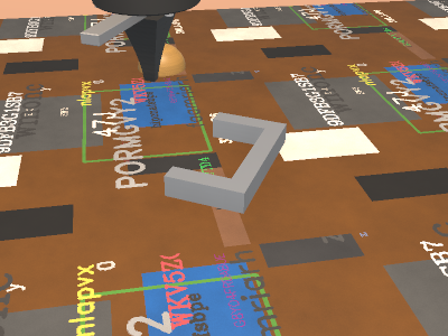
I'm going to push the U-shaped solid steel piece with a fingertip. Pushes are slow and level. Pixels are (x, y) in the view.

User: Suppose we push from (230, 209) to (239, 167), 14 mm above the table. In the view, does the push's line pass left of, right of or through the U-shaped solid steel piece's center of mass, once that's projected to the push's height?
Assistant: Through it

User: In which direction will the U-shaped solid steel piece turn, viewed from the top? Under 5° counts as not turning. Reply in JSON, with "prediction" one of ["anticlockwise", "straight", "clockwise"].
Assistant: {"prediction": "straight"}
